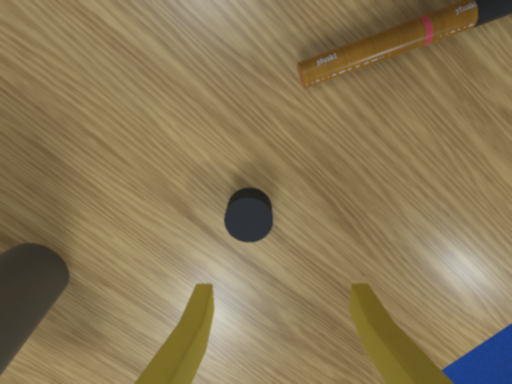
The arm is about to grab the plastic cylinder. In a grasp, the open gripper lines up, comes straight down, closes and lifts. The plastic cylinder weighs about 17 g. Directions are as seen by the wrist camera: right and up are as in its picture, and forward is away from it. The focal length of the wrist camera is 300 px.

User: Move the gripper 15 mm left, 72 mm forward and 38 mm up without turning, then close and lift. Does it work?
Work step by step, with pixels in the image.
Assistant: Open fingertips: (207, 209) and (297, 209)
Their height above the table: 7 mm
Way in: clear.
The fingers overlap it by 15 mm from their tips.
Width at the pads: 32 mm
Once gripped, the pads press on it head-on.
Weight: about 17 g
Center of mass: (249, 214), 2 mm horizontally from the middle of where it's gripped
The pads can hold that.
Answer: Yes

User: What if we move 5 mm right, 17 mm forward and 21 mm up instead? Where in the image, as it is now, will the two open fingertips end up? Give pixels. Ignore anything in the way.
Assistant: (227, 246) and (349, 246)

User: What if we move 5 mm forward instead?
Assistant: (215, 294) and (347, 294)

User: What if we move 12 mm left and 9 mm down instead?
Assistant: (189, 316) and (325, 316)

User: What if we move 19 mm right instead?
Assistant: (253, 298) and (389, 297)
